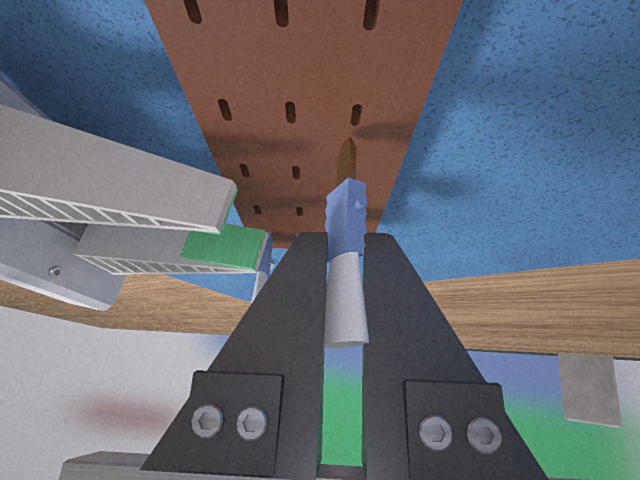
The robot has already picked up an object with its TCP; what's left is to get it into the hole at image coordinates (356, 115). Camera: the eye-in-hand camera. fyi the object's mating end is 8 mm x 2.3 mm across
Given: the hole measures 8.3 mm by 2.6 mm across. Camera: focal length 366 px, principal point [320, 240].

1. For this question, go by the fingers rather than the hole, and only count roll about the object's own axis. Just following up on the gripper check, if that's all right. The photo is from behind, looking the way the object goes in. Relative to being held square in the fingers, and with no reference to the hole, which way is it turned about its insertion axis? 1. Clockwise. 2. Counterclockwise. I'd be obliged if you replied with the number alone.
1
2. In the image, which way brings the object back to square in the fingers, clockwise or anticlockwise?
anticlockwise
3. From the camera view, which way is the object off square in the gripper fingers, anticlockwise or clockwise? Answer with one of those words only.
clockwise
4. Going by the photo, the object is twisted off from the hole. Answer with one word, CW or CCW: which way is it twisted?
CW
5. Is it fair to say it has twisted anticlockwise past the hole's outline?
No
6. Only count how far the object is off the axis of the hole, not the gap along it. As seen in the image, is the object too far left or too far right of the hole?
Too far left
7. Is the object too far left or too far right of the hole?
left
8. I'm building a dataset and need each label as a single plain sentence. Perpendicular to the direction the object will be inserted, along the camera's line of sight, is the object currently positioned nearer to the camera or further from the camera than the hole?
It is positioned further from the camera.
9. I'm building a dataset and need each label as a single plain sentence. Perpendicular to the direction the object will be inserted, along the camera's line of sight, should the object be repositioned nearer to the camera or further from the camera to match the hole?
It should be repositioned nearer to the camera.
